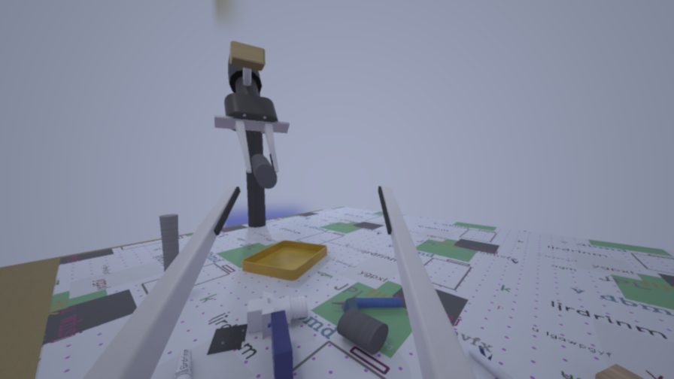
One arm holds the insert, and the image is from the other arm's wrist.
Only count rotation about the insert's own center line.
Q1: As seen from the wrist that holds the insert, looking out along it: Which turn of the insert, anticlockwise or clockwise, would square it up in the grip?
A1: anticlockwise
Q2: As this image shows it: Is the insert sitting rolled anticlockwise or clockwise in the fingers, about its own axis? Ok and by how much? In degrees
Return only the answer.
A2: anticlockwise, 24°
